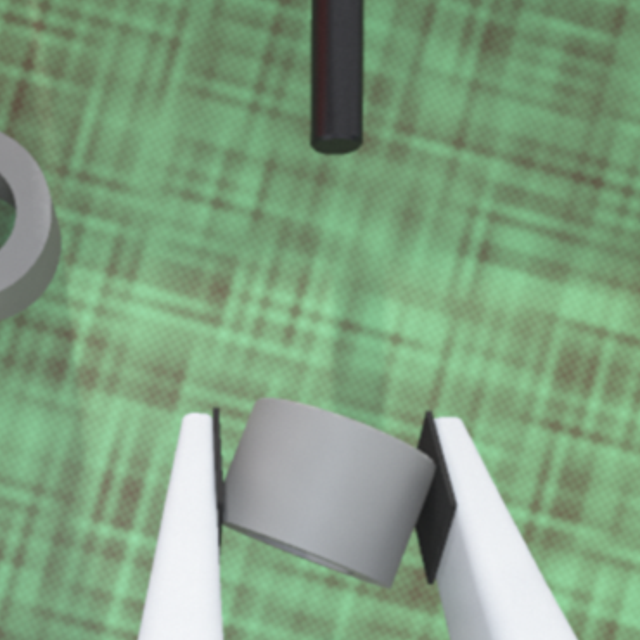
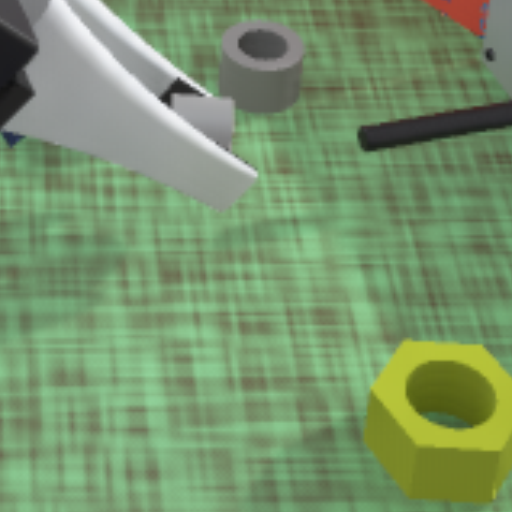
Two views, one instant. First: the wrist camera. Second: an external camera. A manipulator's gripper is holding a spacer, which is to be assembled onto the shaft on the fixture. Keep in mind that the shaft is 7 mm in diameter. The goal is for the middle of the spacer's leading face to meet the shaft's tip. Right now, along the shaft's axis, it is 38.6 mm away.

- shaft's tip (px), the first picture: [336, 147]
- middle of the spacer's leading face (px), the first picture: [344, 434]
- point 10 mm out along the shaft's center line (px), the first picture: [336, 222]
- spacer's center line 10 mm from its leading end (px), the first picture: [315, 509]
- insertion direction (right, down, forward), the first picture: [0.01, -1.00, 0.04]
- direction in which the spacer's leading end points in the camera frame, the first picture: [0.37, -0.93, 0.06]
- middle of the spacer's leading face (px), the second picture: [229, 145]
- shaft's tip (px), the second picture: [362, 139]
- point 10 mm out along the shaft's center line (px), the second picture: [327, 145]
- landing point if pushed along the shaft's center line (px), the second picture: [365, 121]
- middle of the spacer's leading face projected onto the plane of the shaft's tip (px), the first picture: [346, 129]

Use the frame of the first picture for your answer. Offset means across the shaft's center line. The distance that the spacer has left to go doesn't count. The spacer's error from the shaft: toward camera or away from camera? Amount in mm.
Toward camera, 6.1 mm.

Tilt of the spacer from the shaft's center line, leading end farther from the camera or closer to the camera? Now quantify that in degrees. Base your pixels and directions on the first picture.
5° farther

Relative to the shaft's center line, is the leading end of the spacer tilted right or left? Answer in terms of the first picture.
right

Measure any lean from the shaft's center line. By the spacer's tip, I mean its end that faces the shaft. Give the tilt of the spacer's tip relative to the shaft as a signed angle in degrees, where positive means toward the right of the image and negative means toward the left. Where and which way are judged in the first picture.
+20°
